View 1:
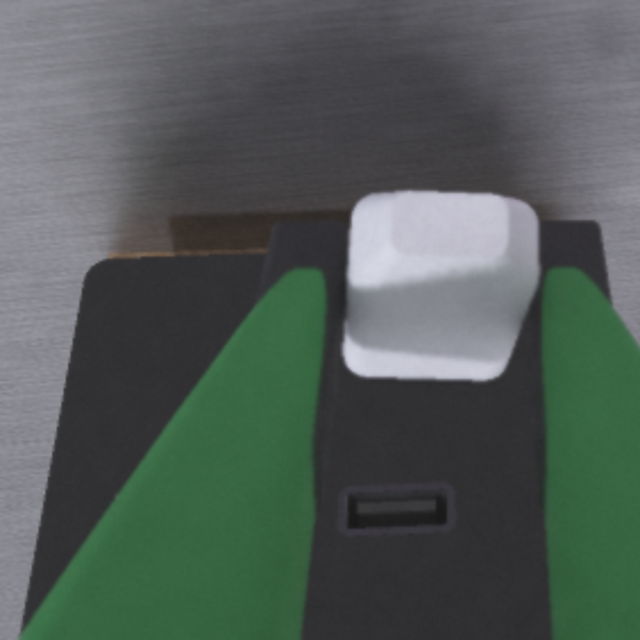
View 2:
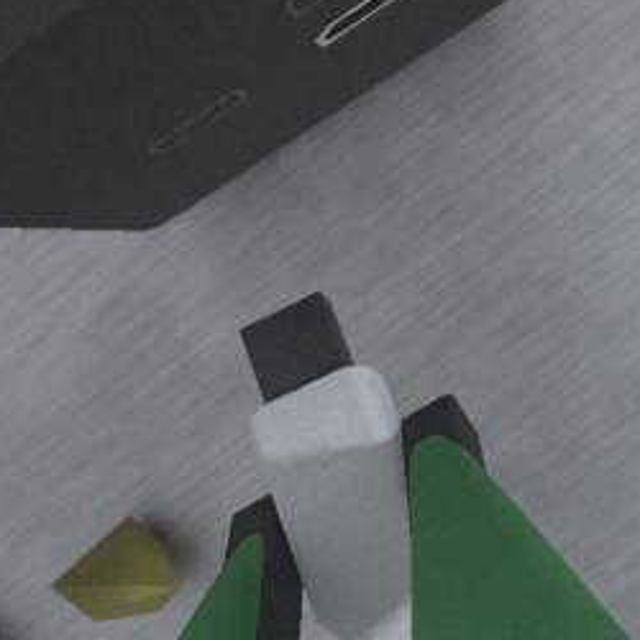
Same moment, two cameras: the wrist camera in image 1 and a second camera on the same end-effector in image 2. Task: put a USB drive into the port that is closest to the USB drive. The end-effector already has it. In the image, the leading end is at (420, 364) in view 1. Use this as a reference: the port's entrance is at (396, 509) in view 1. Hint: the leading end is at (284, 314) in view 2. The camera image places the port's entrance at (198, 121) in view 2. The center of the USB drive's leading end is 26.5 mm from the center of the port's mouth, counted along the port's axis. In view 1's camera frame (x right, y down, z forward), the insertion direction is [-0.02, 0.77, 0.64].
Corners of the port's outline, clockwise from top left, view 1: (346, 493), (446, 489), (447, 524), (345, 529)
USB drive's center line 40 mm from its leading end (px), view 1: (445, 245)
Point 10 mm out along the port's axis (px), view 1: (394, 462)
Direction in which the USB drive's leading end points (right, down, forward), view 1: [-0.11, 0.49, 0.87]
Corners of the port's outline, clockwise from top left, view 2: (153, 146), (232, 92), (243, 97), (166, 149)
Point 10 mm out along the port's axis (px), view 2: (238, 190)
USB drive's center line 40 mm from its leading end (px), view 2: (388, 600)
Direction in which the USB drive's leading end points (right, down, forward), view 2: [-0.33, -0.90, 0.29]
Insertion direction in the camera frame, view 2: [-0.50, -0.86, -0.04]
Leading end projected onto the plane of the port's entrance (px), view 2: (181, 137)
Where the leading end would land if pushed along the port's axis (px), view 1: (424, 495)
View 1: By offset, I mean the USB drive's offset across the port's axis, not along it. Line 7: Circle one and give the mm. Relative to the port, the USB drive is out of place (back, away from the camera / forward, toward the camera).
Back, away from the camera, 1.6 mm
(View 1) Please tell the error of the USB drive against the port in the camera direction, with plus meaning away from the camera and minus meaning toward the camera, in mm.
+1.6 mm
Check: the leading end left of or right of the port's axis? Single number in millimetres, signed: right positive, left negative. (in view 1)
3.4
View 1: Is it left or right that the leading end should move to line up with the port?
Left
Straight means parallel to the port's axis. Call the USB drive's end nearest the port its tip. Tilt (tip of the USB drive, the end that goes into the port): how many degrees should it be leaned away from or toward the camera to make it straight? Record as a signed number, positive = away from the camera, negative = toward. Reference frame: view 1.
-21°
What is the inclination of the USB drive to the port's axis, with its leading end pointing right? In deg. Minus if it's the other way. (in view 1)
-4
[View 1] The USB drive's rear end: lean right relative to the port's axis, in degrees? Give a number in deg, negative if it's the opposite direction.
4
